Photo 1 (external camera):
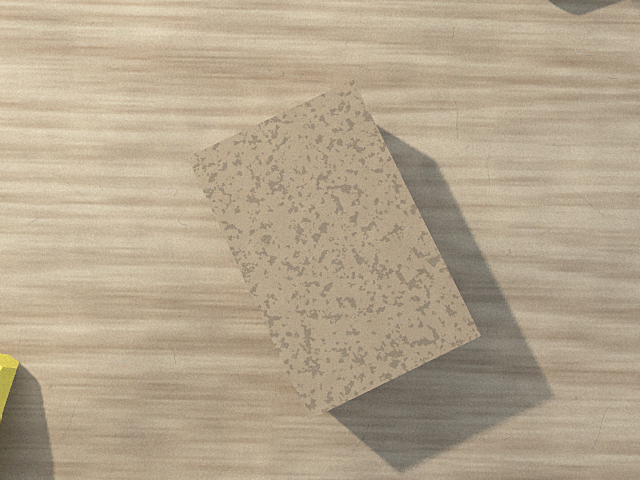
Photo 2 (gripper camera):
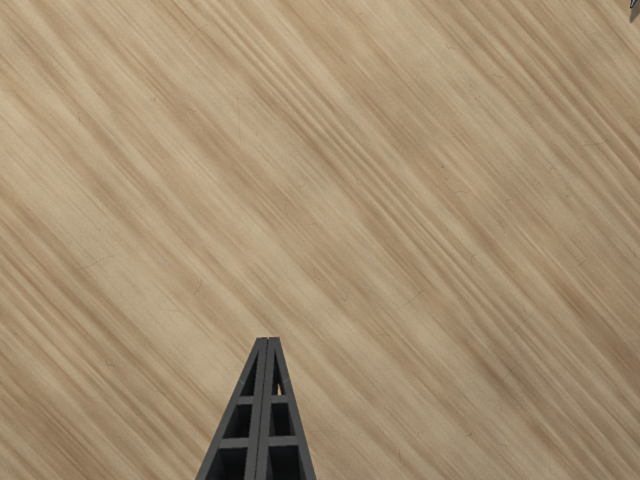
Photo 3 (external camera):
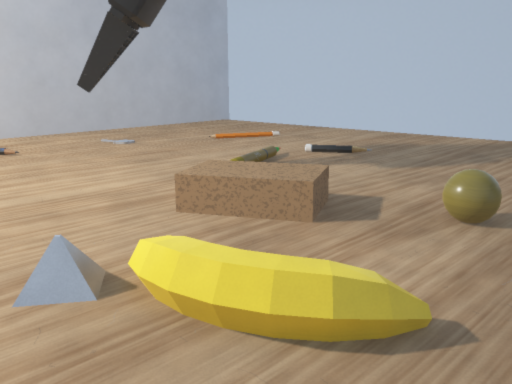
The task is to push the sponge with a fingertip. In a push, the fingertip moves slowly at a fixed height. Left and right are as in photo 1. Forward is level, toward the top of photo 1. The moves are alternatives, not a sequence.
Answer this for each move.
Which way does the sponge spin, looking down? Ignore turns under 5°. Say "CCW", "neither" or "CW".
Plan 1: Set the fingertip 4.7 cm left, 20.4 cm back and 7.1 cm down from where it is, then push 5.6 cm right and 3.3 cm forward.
CW
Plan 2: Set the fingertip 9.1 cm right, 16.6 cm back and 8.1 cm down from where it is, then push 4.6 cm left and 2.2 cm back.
neither
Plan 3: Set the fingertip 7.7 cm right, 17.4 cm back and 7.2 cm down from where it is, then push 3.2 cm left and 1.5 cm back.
neither
